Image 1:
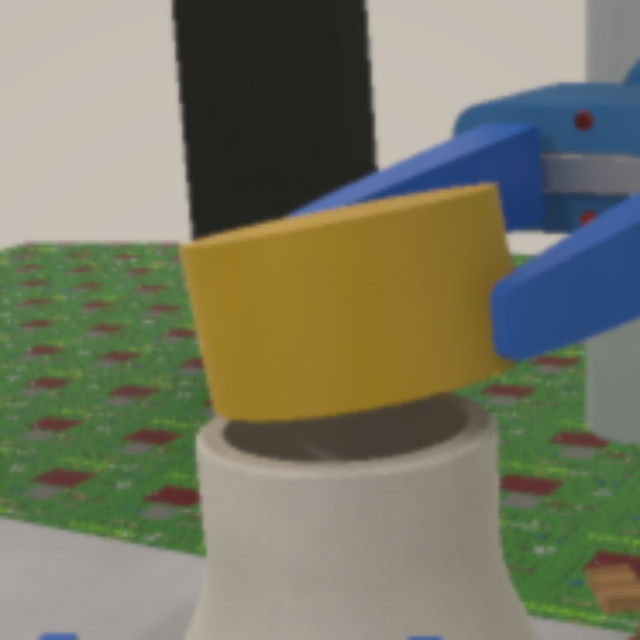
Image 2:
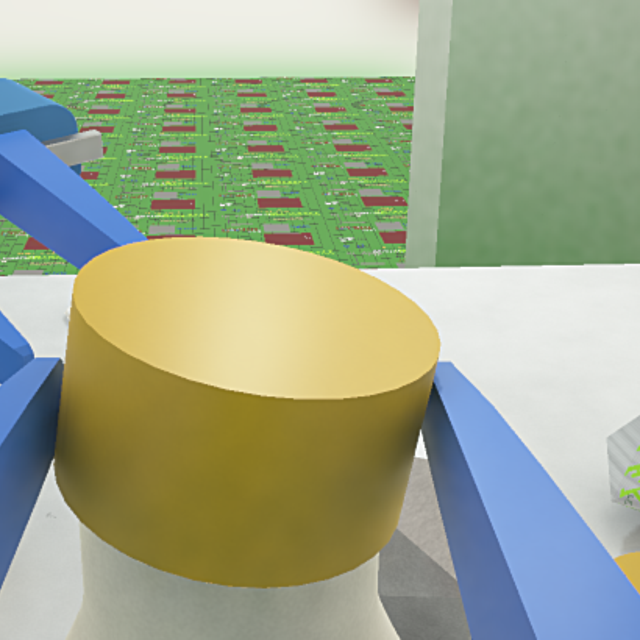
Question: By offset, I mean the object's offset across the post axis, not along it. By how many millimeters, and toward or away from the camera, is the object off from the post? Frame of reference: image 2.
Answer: 8 mm toward the camera.
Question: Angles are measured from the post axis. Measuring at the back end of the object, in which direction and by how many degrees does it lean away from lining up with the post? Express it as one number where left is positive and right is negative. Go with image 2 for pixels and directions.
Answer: -9°
